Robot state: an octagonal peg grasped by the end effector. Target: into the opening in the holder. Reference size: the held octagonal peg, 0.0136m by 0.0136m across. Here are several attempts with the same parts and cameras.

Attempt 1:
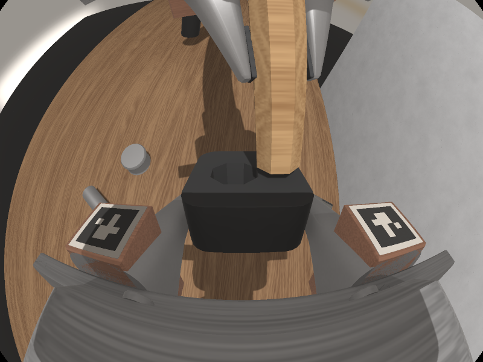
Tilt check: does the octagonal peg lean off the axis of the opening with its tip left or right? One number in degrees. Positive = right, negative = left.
3
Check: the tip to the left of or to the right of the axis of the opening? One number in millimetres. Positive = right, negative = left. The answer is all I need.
13.9
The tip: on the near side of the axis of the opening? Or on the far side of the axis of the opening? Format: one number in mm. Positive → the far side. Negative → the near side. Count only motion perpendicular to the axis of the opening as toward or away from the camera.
1.3
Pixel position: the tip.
(277, 161)
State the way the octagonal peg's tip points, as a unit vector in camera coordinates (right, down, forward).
[0.07, 0.79, 0.60]

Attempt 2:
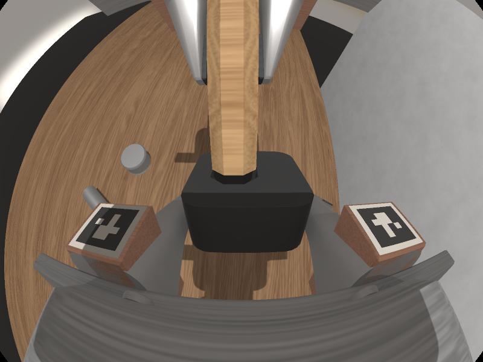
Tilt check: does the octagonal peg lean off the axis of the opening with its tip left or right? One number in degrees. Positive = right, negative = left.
0
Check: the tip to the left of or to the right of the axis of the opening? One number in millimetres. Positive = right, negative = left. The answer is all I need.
0.0
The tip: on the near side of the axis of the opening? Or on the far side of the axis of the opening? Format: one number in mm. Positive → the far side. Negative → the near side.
0.0
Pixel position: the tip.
(234, 165)
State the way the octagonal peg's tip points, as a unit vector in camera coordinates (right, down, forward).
[0.00, 0.87, 0.50]

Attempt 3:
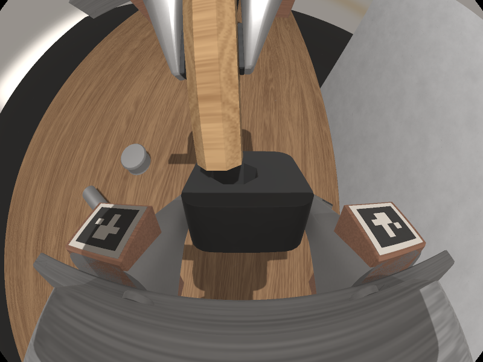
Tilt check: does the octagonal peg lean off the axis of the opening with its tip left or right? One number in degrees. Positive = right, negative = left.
2
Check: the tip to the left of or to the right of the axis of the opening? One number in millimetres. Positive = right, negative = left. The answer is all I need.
-4.3
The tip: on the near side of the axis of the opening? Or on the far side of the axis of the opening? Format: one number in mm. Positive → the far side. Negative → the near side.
-0.9
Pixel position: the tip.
(220, 160)
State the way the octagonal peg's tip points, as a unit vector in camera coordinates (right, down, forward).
[0.04, 0.85, 0.52]

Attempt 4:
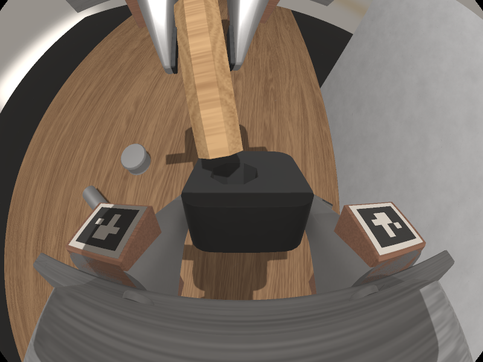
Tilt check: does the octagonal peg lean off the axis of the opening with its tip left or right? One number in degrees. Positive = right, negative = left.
8
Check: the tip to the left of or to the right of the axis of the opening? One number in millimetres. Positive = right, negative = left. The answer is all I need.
-4.1
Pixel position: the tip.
(221, 152)
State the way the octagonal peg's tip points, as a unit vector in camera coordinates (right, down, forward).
[0.15, 0.92, 0.37]
